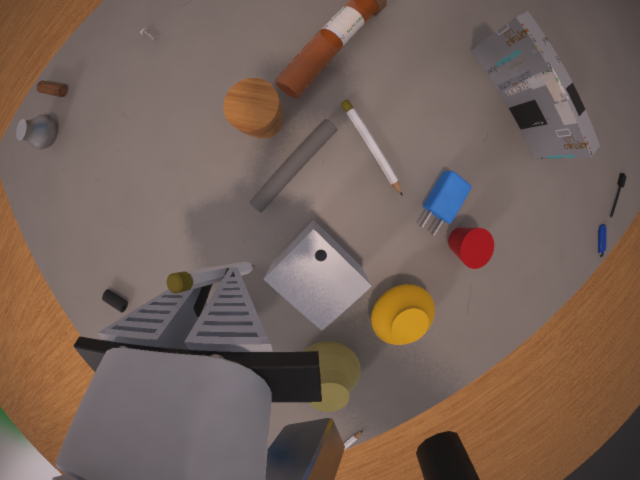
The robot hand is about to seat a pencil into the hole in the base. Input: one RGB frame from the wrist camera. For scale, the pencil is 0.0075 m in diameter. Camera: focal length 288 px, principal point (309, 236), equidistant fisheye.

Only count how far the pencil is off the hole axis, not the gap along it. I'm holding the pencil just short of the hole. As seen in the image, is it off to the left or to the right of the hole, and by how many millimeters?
To the left, 39.1 mm

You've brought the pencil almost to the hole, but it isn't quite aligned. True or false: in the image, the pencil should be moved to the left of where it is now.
False

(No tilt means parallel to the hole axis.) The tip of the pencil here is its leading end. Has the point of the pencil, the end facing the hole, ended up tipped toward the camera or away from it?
Away from it

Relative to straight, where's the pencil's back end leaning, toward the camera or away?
It's leaning toward the camera.

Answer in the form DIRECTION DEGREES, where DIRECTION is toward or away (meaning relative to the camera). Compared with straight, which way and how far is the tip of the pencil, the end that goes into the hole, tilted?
away 9

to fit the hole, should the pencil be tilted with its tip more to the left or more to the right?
left

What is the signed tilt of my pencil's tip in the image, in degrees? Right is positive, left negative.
11°

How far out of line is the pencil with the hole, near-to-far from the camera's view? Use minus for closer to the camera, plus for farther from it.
+17.7 mm
